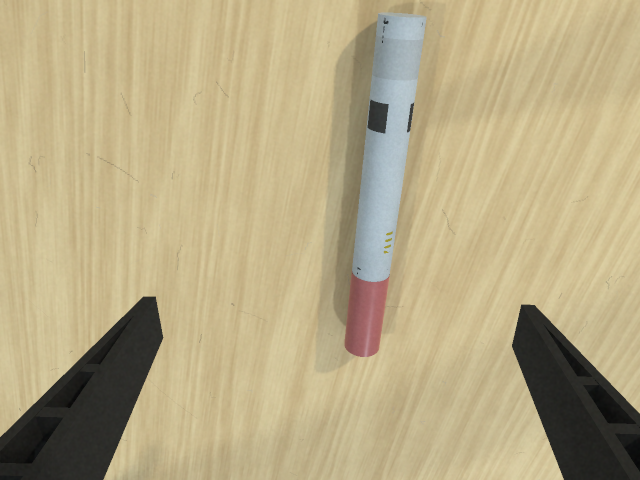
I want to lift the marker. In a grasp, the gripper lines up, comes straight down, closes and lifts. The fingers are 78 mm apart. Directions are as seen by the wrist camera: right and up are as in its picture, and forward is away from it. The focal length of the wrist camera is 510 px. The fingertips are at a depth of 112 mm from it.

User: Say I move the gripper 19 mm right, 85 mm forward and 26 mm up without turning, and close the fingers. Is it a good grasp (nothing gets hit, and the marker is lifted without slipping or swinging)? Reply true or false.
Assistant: false
